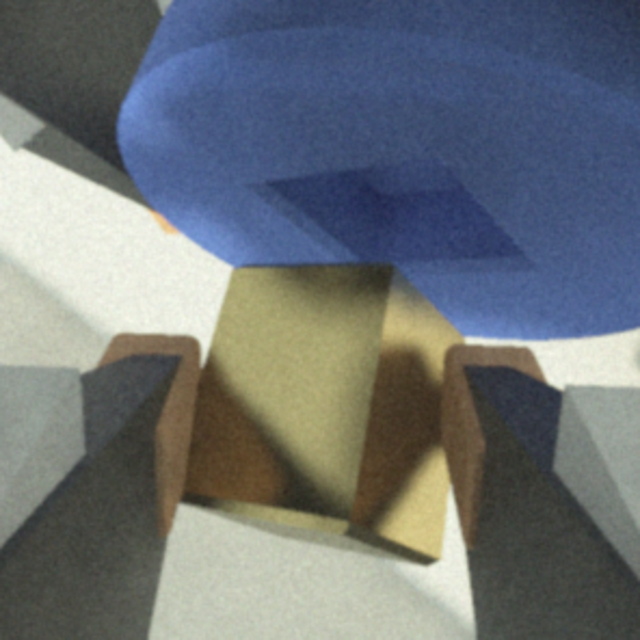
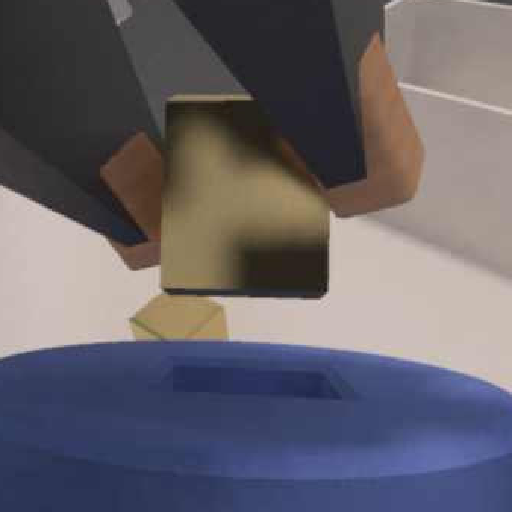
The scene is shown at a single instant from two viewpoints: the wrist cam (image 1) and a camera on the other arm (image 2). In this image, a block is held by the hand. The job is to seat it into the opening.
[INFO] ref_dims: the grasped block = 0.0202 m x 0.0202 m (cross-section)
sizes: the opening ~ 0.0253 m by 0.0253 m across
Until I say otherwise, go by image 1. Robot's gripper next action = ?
Twist the block 6° counterclockwise, as seen from its rear end. Shift the block 2.9 mm right and 4.3 mm to the far side. Then push it straight in.
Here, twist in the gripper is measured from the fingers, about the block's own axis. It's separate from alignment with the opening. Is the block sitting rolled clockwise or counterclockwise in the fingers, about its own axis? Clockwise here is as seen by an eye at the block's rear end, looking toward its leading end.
Counterclockwise
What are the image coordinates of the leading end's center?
(353, 296)
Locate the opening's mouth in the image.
(392, 228)
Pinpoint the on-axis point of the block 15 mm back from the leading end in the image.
(326, 432)
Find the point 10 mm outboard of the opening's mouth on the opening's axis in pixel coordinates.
(377, 302)
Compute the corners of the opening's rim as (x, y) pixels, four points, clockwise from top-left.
(257, 188), (433, 165), (526, 267), (363, 272)
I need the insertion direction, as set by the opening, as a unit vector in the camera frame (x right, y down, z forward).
[0.23, -0.83, 0.50]
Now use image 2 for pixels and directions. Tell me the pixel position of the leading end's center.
(250, 296)
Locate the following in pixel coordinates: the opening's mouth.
(248, 373)
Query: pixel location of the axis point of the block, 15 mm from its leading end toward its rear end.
(253, 187)
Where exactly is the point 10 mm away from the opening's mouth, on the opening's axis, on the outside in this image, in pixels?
(251, 305)
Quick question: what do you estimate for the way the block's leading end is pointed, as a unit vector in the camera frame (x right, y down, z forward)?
[-0.03, 1.00, -0.05]
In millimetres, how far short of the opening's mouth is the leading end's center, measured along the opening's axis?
11.5 mm
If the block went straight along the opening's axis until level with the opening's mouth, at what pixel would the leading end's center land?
(246, 380)
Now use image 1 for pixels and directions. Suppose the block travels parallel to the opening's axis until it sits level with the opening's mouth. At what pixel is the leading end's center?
(373, 208)
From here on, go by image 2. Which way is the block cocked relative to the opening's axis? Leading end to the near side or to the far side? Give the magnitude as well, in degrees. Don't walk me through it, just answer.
0°
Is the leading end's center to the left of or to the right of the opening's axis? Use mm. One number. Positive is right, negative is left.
-0.2
